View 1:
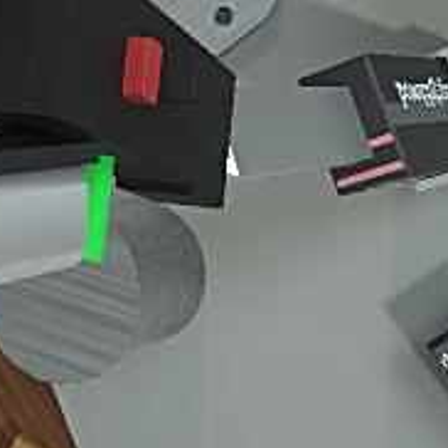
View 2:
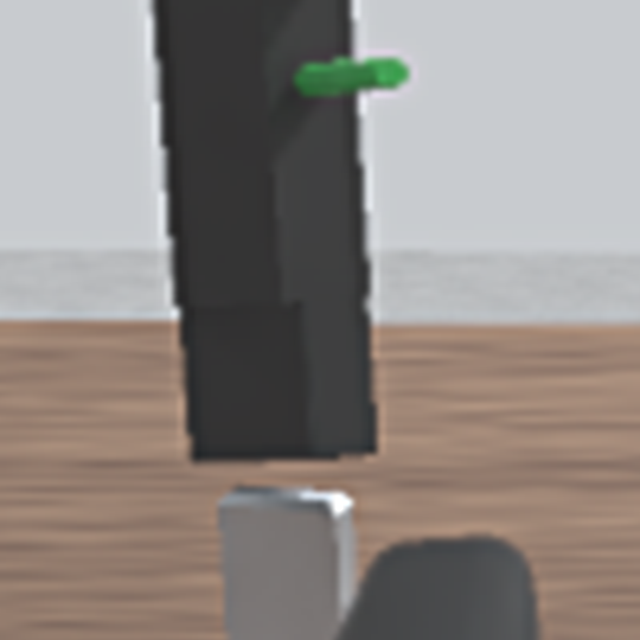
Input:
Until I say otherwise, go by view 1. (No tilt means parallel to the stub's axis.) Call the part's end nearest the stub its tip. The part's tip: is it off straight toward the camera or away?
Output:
Away, by 11.9°.
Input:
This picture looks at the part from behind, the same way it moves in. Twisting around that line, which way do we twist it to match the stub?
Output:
Counterclockwise.
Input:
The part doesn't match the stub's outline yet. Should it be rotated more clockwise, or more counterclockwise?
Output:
It should be rotated more counterclockwise.
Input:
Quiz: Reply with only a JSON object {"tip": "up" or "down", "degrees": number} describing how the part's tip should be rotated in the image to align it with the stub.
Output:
{"tip": "up", "degrees": 10.1}
